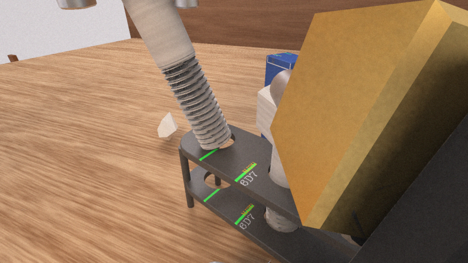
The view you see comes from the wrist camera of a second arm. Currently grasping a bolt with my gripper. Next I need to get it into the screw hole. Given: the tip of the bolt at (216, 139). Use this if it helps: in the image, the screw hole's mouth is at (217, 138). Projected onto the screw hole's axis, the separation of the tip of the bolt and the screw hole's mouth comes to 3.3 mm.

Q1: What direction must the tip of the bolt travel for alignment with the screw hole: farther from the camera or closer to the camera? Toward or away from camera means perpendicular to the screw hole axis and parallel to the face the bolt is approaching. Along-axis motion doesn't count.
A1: farther

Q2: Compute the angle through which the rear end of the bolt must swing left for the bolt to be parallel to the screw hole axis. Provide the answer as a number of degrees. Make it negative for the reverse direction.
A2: -20

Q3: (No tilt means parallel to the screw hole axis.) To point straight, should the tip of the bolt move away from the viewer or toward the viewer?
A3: away

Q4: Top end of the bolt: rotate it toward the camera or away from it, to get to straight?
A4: Toward
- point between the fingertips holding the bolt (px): (135, 6)
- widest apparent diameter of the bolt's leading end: 31 px
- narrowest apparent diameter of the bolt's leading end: 15 px
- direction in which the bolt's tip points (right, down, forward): [0.35, 0.81, 0.47]
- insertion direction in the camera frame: [0.00, 0.86, 0.52]
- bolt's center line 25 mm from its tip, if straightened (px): (214, 99)
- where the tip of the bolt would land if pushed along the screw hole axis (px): (216, 144)
